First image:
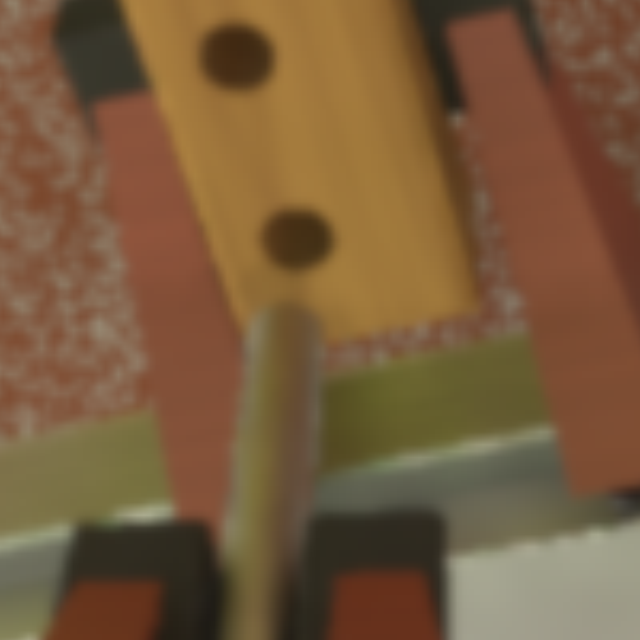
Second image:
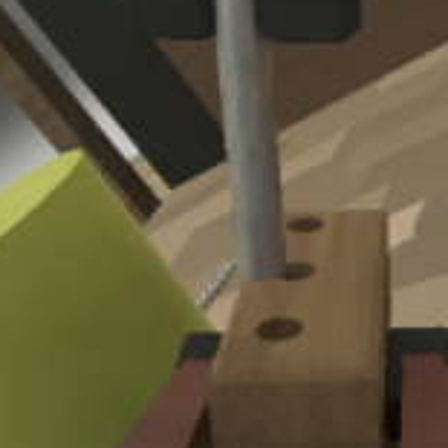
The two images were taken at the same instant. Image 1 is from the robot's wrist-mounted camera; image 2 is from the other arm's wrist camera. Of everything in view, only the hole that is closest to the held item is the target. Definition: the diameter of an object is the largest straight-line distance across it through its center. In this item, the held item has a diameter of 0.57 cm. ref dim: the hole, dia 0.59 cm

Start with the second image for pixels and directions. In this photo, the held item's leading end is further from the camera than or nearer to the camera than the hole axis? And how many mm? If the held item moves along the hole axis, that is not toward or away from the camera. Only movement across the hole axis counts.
Nearer, 2.3 mm
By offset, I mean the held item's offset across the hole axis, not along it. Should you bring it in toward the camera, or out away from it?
Out away from it
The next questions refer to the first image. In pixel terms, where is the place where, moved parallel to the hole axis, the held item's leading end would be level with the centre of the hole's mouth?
[294, 268]
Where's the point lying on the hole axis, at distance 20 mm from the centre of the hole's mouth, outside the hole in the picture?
[281, 386]
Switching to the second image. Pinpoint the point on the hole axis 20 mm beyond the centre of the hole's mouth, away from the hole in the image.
[266, 174]
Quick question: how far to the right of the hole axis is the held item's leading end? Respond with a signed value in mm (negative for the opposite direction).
-1.4
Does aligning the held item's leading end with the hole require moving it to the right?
Yes
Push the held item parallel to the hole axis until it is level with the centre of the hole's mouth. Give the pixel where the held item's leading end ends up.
[268, 339]
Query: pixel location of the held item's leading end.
[262, 270]
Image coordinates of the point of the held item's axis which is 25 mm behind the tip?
[245, 58]
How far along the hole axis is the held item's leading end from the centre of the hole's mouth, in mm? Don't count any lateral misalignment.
9.1 mm
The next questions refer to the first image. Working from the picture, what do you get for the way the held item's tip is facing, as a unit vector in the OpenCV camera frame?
[-0.02, -0.51, 0.86]
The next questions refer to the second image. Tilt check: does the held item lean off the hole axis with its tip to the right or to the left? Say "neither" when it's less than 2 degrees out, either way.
neither
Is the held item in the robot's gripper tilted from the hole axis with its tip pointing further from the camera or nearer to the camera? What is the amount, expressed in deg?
0 degrees
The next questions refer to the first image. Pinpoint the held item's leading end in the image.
[287, 333]
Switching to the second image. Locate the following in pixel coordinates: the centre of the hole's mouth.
[279, 329]
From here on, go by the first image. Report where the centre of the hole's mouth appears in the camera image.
[297, 239]
